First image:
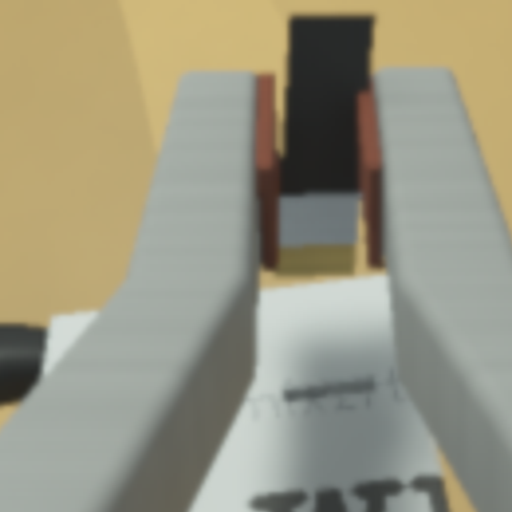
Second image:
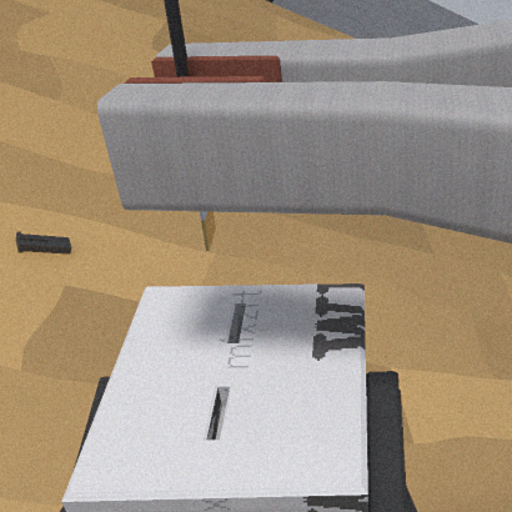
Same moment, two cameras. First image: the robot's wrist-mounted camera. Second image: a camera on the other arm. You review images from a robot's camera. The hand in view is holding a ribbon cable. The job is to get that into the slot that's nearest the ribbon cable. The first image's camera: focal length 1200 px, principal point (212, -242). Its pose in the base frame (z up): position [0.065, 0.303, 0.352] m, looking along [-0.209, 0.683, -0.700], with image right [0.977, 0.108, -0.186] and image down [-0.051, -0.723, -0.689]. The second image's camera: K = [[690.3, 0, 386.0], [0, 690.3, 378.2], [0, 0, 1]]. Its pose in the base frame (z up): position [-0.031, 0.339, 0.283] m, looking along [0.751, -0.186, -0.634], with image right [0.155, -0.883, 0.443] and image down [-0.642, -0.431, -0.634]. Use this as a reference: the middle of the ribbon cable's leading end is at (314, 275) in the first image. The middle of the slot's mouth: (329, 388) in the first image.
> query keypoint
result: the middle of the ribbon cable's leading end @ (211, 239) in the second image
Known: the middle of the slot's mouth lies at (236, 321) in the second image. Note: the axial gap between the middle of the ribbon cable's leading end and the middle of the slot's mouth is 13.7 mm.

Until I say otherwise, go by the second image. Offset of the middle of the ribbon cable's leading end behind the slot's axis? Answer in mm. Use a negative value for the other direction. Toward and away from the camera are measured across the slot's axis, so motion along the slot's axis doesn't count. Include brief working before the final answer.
The second image: tip at (211, 239), slot at (236, 321)
The first image: tip at (314, 275), slot at (329, 388)
Let g be the gap along the axis, d the offset away from the second image's camera, and s the offset to the right in the second image
s ≈ -1.4 mm
In the second image it looks 11.3 mm out along the axis: 0.8 g + 0.6 d + 0.01 s = 11.3
In the first image it looks 0.2 mm across the axis (right is positive): 0.98 d + 0.21 s = 0.2
Solving: g = 13.8 mm, d = 0.5 mm
Final answer: +0.5

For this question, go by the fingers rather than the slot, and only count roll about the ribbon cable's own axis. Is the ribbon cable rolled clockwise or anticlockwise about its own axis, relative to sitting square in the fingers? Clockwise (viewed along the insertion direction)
anticlockwise

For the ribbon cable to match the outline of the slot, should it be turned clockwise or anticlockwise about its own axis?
clockwise

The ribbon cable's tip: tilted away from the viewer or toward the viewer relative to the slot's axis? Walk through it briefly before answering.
If it were straight, the ribbon cable would be seen about 60° from end-on
It's seen about 70° from end-on
Its tail end leans 70 - 60 = 10° away from the viewer, so its tip points toward the viewer
Final answer: toward

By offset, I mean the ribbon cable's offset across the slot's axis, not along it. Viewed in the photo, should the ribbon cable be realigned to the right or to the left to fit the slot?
Right

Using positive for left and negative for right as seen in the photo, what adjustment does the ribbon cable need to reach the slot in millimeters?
-1.4 mm
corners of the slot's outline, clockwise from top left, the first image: (283, 387), (373, 376), (375, 388), (284, 399)
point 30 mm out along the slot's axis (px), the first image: (293, 154)
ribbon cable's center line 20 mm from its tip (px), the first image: (325, 109)
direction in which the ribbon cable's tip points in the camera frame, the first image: [-0.03, 0.95, 0.30]
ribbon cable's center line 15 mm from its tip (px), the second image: (191, 122)
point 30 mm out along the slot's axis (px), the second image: (200, 119)
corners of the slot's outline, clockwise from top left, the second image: (235, 302), (246, 301), (238, 342), (226, 342)
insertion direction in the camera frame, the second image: [0.00, 0.74, 0.67]
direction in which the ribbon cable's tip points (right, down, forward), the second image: [0.03, 0.85, 0.53]
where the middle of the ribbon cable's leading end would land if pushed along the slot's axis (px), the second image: (226, 320)
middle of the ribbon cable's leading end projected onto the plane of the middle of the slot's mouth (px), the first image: (329, 376)

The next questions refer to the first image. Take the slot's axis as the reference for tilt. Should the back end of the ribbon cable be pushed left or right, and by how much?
Left, 10°

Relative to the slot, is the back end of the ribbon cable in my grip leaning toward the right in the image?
Yes
